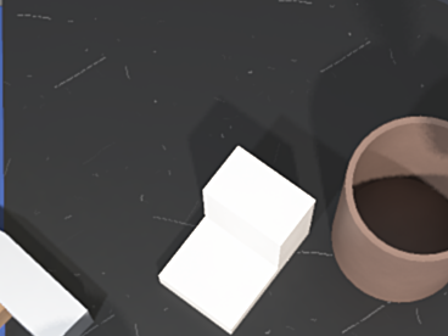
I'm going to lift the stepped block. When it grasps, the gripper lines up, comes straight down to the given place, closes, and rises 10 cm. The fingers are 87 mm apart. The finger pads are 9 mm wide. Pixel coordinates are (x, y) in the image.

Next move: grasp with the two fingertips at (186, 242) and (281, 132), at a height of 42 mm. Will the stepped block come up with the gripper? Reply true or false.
true
